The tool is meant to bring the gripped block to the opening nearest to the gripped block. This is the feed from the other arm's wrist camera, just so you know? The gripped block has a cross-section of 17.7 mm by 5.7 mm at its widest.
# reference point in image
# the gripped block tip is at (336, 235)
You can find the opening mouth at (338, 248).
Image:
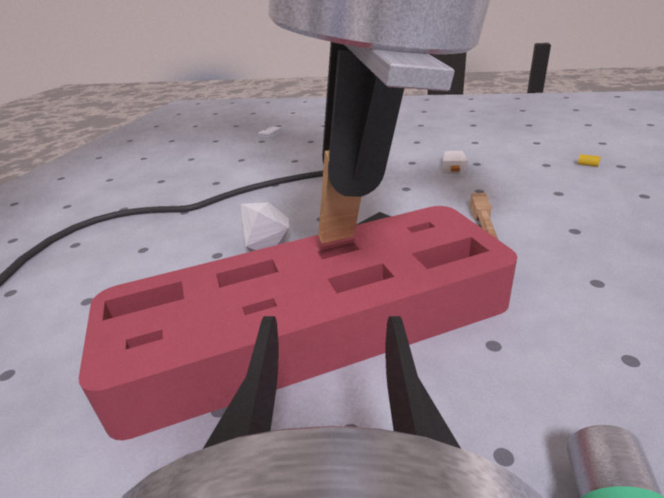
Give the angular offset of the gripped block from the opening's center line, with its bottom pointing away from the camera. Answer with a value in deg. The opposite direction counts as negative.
23
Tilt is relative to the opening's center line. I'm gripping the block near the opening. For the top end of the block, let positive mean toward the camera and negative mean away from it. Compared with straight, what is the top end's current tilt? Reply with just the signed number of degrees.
23
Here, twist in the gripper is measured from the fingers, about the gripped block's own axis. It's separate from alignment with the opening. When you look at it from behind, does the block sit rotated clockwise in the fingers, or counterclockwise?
counterclockwise
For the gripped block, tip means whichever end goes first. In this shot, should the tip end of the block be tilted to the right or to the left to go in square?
It should be tilted to the right.
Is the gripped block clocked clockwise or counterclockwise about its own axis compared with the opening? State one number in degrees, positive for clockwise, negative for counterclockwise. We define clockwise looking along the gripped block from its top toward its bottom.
2
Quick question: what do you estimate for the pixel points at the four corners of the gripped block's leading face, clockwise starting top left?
(318, 235), (350, 227), (354, 236), (321, 243)
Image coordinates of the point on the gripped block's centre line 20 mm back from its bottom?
(339, 210)
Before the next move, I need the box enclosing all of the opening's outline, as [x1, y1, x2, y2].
[317, 240, 360, 258]
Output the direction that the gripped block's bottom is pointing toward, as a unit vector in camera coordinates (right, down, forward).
[-0.07, 0.57, 0.82]
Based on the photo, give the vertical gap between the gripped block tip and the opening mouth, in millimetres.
10
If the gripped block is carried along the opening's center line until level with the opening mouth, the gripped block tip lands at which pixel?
(337, 251)
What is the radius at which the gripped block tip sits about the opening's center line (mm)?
3
